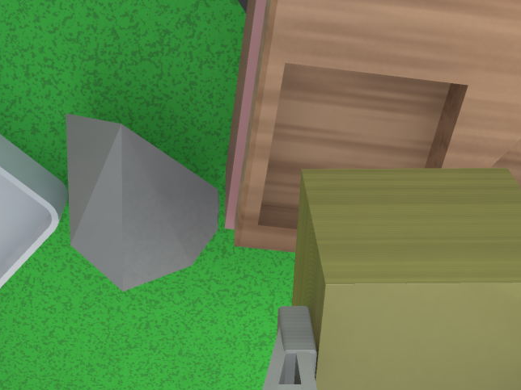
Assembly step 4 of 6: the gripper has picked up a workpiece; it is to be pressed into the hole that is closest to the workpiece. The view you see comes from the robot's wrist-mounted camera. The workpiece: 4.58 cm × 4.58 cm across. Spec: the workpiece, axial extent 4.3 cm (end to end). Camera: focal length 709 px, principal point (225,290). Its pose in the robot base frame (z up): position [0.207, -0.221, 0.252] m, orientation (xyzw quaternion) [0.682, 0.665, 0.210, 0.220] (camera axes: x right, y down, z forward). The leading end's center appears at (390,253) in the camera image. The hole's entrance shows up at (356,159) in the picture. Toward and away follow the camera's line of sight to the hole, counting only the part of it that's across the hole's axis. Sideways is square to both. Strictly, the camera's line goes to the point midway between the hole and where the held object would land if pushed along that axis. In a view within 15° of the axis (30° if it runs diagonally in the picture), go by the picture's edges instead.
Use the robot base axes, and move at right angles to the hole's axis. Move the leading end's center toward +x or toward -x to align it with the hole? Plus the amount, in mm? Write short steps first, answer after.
Move to the right ≈ -0.4 mm, along [-0.36, 0.93, 0.00]
Move further from the camera ≈ -4.2 mm, along [0.93, 0.36, 0.00]
x: -0.4 × -0.36 + -4.2 × 0.93 = -3.8 mm
So: -x, 3.8 mm
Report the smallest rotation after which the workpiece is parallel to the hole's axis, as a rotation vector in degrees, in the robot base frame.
[1, -2, 0]
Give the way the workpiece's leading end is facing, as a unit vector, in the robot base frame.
[-0.03, -0.02, -1.00]
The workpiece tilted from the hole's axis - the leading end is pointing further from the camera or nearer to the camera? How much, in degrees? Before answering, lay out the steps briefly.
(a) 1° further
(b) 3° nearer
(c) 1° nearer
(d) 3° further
If it were straight, the workpiece would be seen about 34° from end-on
It's seen about 37° from end-on
Its back end leans 37 - 34 = 3° further from the camera, so its leading end points nearer to the camera
So: b
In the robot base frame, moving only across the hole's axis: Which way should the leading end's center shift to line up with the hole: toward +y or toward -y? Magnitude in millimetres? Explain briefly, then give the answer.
Move to the right ≈ -0.4 mm, along [-0.36, 0.93, 0.00]
Move further from the camera ≈ -4.2 mm, along [0.93, 0.36, 0.00]
y: -0.4 × 0.93 + -4.2 × 0.36 = -1.9 mm
So: -y, 1.9 mm
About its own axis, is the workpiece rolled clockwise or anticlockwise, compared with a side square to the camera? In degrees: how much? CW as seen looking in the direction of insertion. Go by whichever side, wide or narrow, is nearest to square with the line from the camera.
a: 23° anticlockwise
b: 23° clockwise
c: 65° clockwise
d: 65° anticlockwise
b
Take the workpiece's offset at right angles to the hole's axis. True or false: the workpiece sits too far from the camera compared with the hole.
True
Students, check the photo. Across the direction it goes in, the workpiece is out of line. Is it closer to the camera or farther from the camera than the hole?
Farther
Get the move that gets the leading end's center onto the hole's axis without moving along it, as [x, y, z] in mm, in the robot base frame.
[-3.8, -1.9, 0.0]
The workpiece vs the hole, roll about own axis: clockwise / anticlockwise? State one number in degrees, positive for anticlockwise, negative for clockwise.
7
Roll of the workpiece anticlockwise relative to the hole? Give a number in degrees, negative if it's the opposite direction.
7
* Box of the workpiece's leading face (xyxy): [290, 167, 507, 326]
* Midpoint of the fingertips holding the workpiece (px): (416,327)
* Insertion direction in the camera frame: [0.01, -0.58, 0.82]
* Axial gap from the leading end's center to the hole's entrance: 45.2 mm
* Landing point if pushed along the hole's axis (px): (361,171)
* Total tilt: 2°
